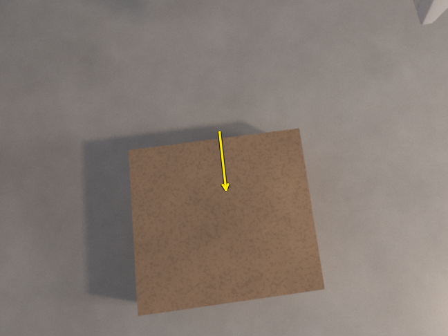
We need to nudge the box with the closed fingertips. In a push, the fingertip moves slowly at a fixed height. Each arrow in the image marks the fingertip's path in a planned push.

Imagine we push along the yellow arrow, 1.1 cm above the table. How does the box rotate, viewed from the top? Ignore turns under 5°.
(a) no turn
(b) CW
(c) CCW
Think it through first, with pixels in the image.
The push goes from [219, 132] to [225, 189].
In the image, it goes mostly down.
The center of mass is at [227, 220].
The push's line passes through the center of mass.
Pushing down, through the center of mass, slides it with almost no turn.
Answer: a
